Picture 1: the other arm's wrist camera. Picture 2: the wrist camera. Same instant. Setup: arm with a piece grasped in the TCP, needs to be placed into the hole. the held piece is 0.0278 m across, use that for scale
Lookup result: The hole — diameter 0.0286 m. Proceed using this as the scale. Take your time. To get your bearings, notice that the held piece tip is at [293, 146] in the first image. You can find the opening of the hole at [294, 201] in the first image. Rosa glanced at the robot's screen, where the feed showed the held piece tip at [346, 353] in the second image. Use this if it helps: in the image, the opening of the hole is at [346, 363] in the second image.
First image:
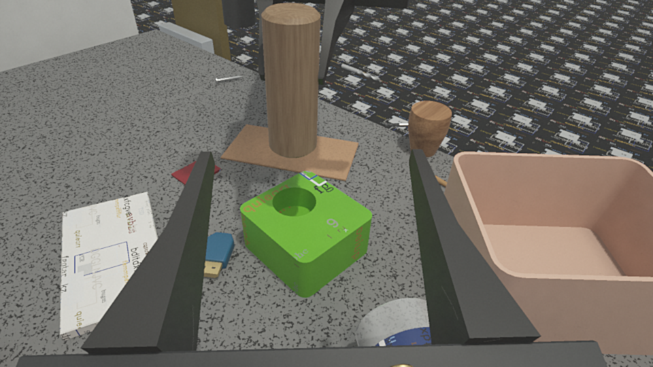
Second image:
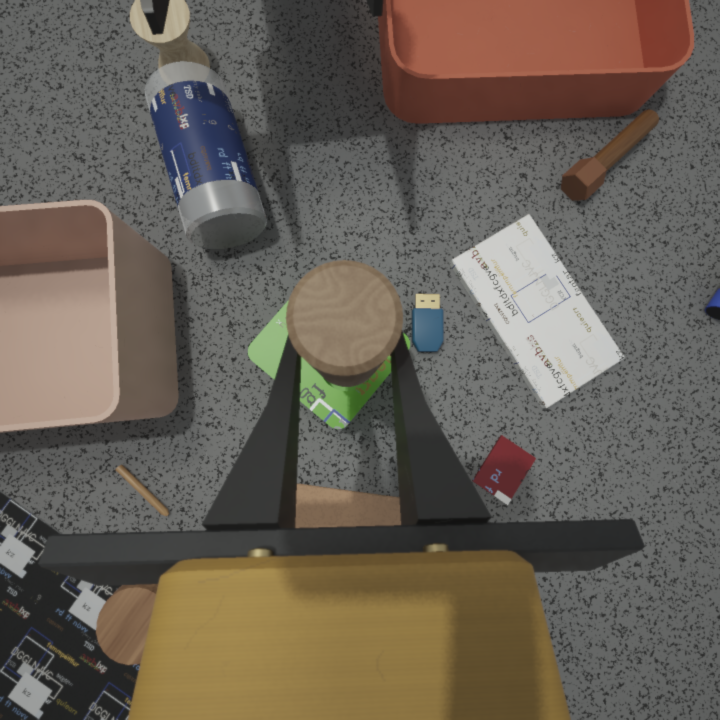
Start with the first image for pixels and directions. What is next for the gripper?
It's lined up and straight, so guide it straight in.
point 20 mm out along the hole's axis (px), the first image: [293, 177]
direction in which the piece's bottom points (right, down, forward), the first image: [-0.04, 0.77, 0.63]
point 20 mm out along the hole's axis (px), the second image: [346, 359]
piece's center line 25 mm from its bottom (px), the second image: [346, 345]
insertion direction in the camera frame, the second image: [-0.03, 0.10, 0.99]
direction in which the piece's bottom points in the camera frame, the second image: [-0.02, 0.10, 0.99]
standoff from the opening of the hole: 43 mm
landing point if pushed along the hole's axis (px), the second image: [346, 363]
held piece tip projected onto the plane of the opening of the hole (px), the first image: [294, 201]
